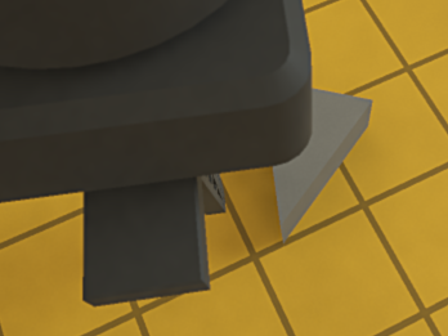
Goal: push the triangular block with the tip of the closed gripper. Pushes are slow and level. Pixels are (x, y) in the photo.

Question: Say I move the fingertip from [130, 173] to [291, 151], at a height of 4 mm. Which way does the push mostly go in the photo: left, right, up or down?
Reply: right

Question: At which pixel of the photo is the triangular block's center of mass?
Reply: [305, 144]

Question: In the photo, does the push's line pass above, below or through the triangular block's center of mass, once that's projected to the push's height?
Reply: Through it

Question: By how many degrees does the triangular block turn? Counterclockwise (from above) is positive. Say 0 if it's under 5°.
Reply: 0
